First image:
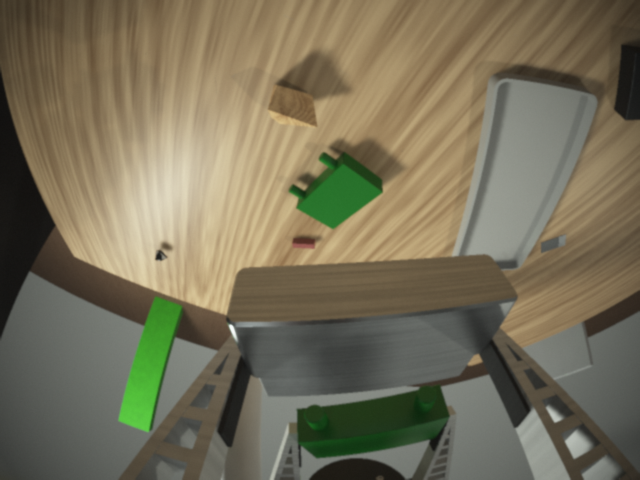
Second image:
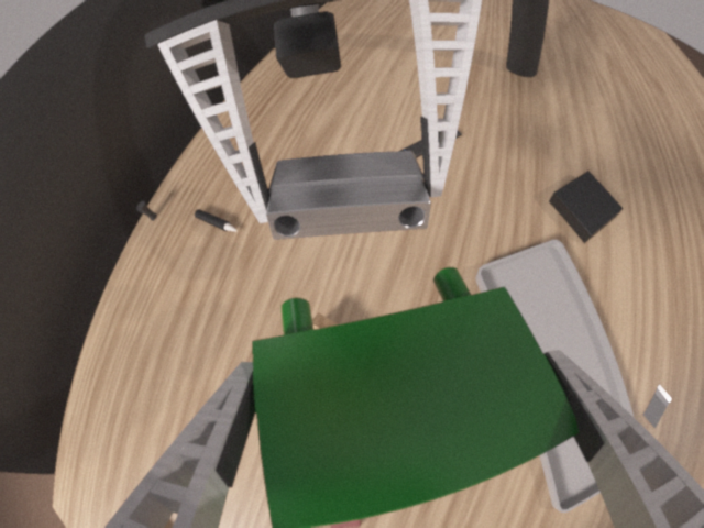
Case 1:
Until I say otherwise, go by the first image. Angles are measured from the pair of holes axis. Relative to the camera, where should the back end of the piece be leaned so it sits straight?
Toward the camera
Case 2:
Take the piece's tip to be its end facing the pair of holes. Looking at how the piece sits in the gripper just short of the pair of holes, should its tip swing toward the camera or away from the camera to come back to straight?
Its tip should swing 3° away from the camera.
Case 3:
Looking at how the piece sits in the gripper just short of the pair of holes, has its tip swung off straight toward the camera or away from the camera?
Its tip has swung 3° toward the camera.
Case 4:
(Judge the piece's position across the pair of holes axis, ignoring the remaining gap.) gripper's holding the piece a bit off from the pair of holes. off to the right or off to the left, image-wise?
to the right
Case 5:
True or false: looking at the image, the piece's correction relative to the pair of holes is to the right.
False
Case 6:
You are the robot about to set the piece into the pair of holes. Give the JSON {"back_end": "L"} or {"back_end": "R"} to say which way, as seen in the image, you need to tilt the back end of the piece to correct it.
{"back_end": "L"}
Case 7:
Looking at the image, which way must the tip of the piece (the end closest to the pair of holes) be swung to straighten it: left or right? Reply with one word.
right
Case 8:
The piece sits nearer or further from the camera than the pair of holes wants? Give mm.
Further, 2.1 mm.
